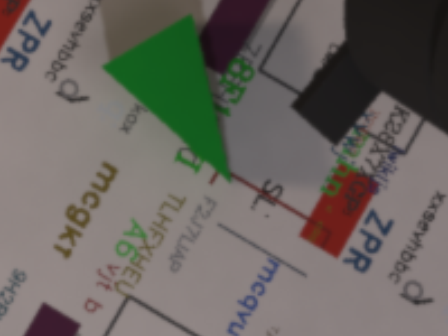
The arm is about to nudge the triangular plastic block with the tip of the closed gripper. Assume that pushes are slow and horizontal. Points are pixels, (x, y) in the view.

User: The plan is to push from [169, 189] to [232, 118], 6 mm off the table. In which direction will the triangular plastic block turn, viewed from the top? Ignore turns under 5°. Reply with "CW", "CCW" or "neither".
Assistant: CCW
